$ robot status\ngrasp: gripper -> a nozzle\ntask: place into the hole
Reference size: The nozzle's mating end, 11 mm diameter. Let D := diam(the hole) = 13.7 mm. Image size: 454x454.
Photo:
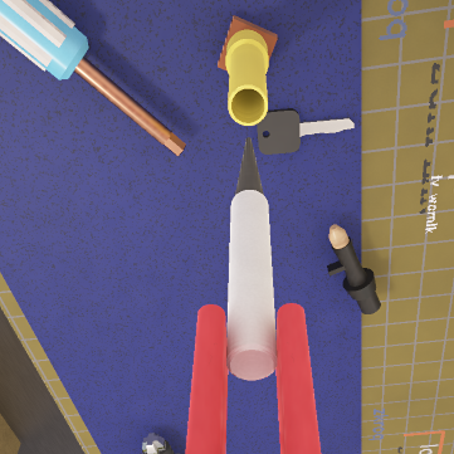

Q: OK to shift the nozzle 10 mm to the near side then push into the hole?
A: Yes. It's already straight, so go ahead.
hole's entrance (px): [248, 106]
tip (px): [248, 139]
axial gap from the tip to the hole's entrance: 9 mm
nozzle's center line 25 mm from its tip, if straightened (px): [249, 168]
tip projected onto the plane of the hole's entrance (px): [248, 130]
